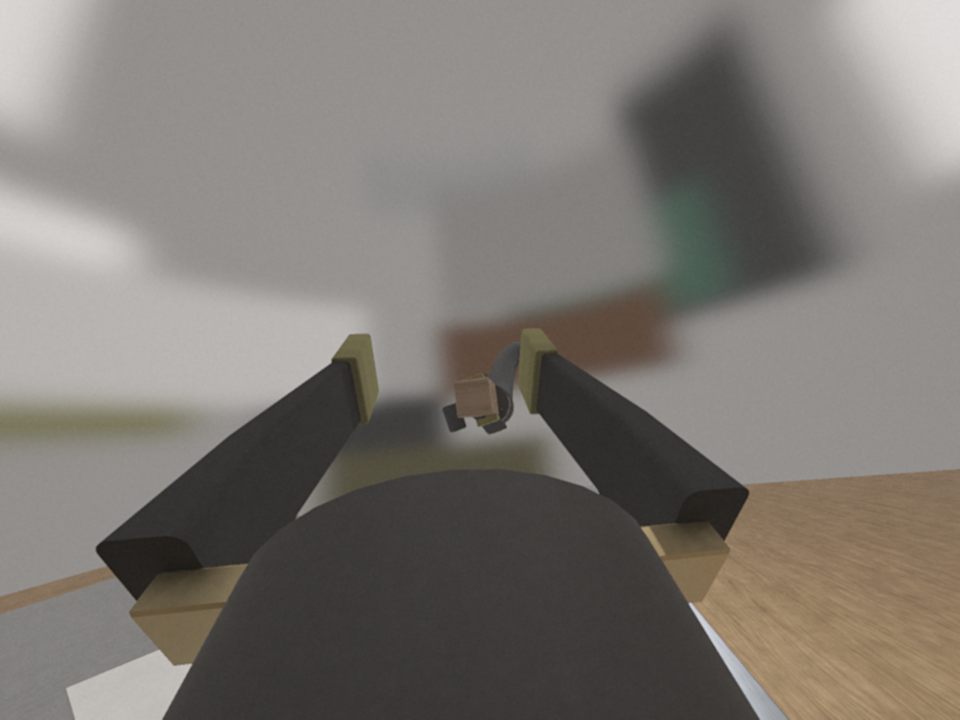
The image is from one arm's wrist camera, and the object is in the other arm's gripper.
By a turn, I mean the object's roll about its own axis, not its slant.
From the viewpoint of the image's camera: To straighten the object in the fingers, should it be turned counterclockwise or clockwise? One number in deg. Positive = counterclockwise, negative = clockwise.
12

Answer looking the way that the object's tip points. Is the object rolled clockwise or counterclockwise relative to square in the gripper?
Counterclockwise

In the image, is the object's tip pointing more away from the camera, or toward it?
Toward

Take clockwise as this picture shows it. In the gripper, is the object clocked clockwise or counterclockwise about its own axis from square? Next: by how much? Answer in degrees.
12 deg clockwise

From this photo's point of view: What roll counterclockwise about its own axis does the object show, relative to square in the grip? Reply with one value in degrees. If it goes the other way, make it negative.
-12
